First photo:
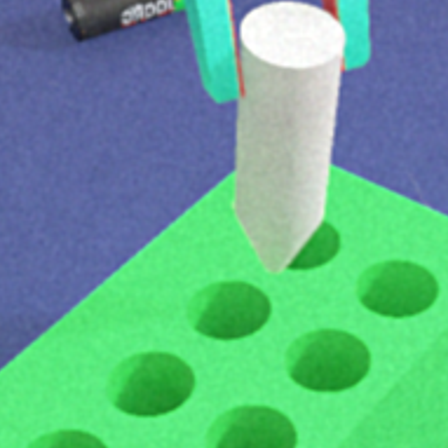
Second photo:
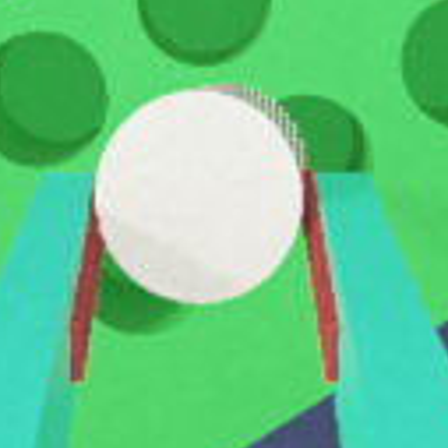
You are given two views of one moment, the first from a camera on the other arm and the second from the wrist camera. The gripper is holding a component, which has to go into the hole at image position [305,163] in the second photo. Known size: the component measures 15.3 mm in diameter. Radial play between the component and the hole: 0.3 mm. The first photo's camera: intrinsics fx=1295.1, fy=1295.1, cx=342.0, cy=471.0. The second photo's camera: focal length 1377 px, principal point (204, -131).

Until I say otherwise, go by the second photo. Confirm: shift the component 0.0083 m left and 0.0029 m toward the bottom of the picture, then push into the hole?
No. That move goes the wrong way. Swing the component's back end 5 deg right and 5 deg toward the bottom of the picture, pivoting on its tip. Shift the component 0.0083 m right and 0.0029 m toward the bottom of the picture. Then guide it straight in.
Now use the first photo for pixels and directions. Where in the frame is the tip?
(274, 265)
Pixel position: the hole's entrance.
(229, 309)
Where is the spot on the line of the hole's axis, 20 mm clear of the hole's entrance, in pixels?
(220, 226)
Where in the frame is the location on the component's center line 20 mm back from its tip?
(280, 180)
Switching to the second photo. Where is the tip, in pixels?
(235, 152)
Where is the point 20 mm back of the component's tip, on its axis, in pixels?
(223, 166)
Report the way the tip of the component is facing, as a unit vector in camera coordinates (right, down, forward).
[0.08, 0.14, 0.99]
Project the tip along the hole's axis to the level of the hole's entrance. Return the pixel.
(233, 138)
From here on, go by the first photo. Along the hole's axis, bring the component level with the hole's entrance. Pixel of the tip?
(276, 307)
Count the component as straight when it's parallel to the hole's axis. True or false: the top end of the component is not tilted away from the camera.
True
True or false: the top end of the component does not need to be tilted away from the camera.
False
